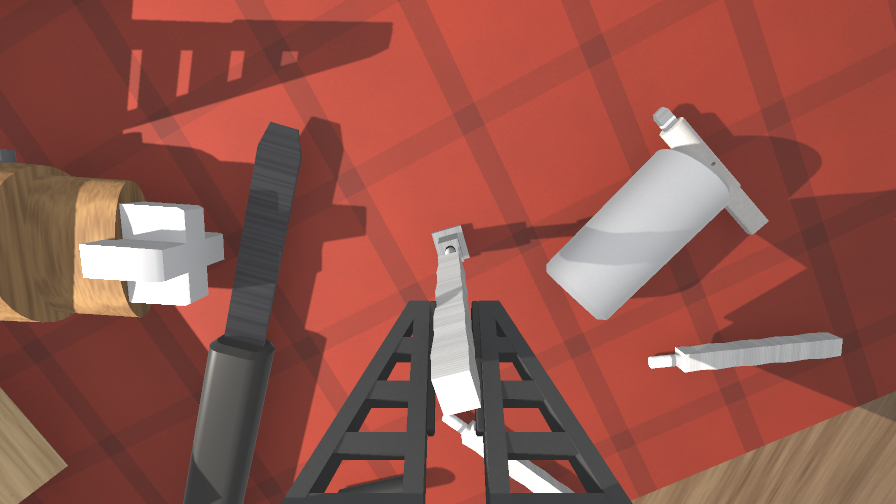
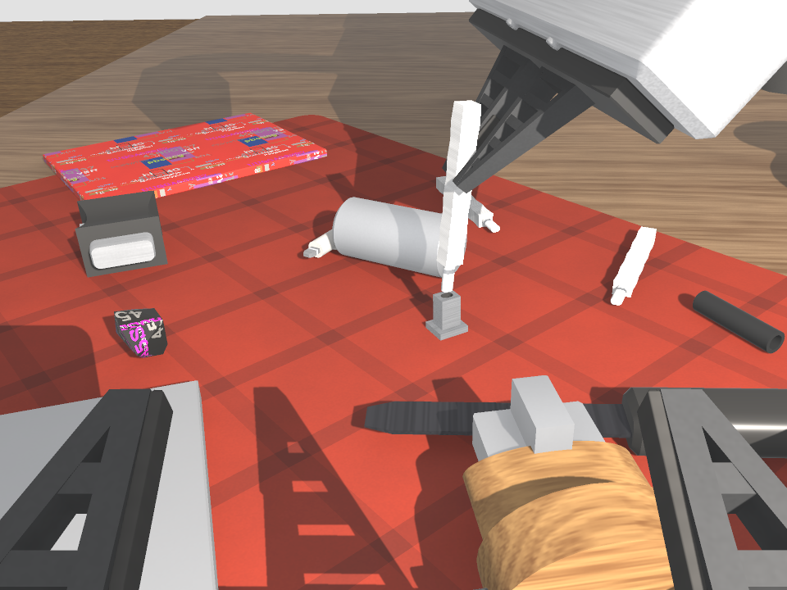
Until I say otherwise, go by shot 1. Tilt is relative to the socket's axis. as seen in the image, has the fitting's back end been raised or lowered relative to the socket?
it's been lowered.

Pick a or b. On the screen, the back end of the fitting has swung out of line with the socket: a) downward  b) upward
a

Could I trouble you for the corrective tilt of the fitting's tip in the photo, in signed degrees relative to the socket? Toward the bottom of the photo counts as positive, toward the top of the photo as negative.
+6°

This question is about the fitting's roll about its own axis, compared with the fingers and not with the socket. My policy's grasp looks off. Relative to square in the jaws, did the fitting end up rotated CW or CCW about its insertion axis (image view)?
CCW

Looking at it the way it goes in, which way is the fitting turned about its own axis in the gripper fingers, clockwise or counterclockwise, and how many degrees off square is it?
16° counterclockwise

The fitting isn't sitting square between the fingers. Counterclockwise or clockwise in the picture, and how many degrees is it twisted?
Counterclockwise, 16°
